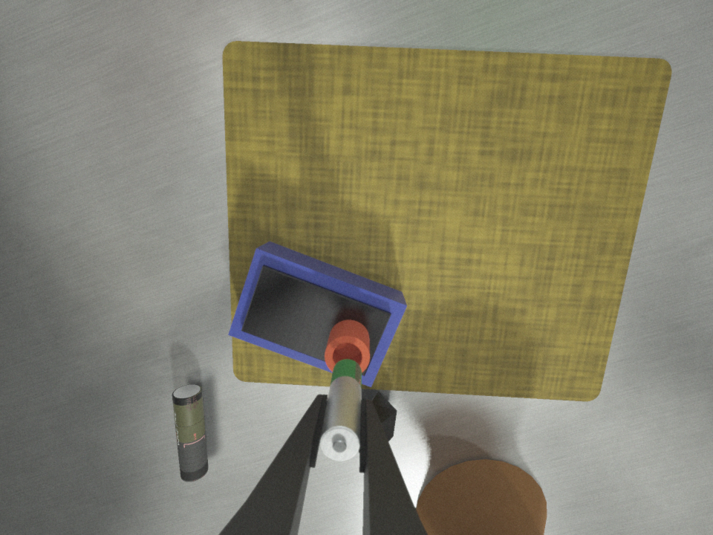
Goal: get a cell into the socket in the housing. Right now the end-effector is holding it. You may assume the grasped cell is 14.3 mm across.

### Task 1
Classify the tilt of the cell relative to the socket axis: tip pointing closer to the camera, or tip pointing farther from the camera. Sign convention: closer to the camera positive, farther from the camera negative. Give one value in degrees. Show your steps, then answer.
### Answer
If it were straight, the cell would be seen about 30° from end-on
It's seen about 30° from end-on
Its rear end leans 30 - 30 = 0°
So: 0
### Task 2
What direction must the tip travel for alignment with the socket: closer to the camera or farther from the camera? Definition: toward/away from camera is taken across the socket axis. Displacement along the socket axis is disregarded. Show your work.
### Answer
Tip at [347, 371], socket at [347, 357]
Gap along the axis ≈ 7.9 mm
Pushed straight in, it lands at [348, 364]
Its miss has a component of 6.9 px farther from the camera
Scale that way ≈ 1.78 px/mm
Offset = 6.9 / 1.78 = 3.9 mm
So: Closer
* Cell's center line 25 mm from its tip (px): [344, 402]
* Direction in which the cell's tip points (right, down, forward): [0.03, -0.22, 0.98]
